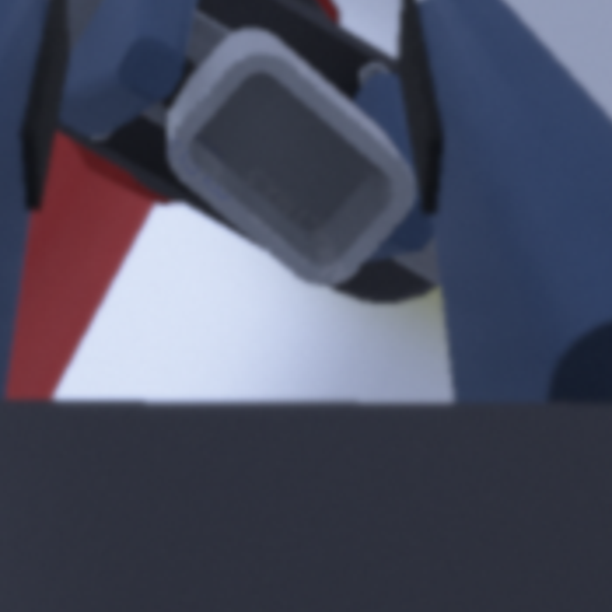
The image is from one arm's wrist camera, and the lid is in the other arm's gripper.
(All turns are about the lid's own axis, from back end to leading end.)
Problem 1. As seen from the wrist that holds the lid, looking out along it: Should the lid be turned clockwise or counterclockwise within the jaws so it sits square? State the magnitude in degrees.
clockwise, 10.3°
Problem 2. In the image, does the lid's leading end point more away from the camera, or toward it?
toward
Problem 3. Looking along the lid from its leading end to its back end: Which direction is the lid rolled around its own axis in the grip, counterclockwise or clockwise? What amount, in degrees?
clockwise, 10.3°
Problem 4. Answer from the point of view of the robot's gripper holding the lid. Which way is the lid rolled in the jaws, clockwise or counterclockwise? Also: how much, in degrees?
counterclockwise, 10.3°
